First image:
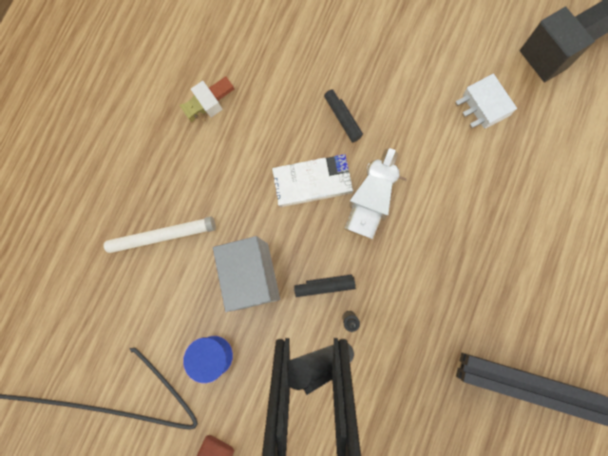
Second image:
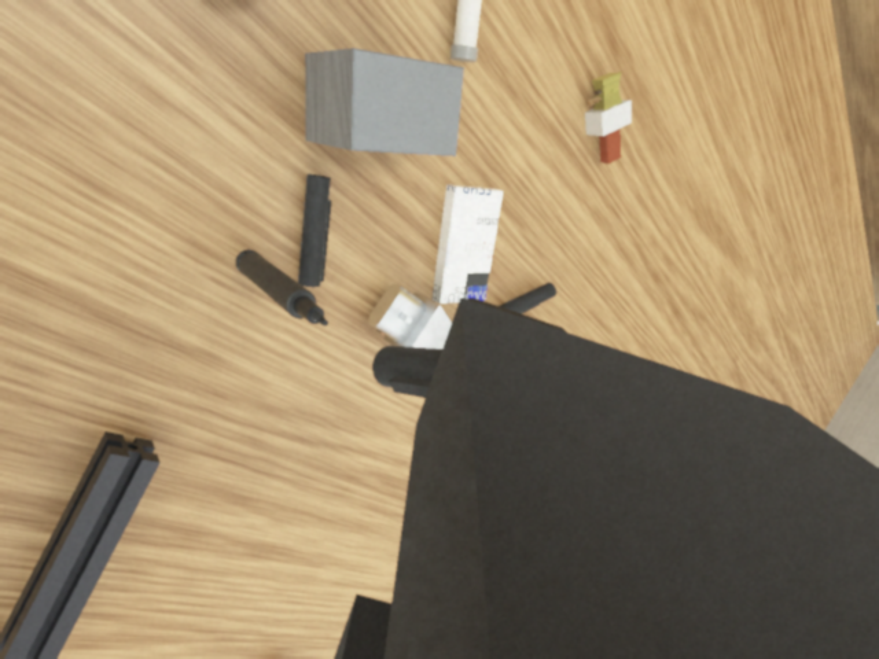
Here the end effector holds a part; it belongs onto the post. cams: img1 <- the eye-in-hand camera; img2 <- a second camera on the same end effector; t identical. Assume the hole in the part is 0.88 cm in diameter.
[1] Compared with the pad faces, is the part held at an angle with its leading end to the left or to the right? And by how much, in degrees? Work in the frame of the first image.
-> 23° right

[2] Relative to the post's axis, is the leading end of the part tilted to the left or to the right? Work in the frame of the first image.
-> Right

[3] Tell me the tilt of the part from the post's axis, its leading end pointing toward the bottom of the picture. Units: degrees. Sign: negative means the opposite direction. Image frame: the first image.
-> 0

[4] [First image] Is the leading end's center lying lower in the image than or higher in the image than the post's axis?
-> Lower
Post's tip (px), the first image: x=352, y=326
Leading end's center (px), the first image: x=343, y=353
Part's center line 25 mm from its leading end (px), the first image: x=324, y=361
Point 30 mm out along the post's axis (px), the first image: x=354, y=331
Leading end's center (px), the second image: x=389, y=366
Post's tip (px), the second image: x=325, y=323
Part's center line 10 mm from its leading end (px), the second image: x=412, y=369
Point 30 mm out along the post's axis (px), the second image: x=366, y=355
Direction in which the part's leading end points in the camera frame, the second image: [-0.64, -0.03, 0.77]
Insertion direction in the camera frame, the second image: [-0.58, -0.35, 0.73]
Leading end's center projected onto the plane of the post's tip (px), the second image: x=307, y=303
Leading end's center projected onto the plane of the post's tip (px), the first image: x=342, y=339

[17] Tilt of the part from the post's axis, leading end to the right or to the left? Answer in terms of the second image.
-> Left

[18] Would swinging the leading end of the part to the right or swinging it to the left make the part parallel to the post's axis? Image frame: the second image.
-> Right

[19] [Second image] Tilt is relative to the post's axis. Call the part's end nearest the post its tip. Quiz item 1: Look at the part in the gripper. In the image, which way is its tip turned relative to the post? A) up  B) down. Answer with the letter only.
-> B

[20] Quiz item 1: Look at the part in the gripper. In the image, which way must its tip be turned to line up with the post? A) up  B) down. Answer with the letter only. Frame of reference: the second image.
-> A
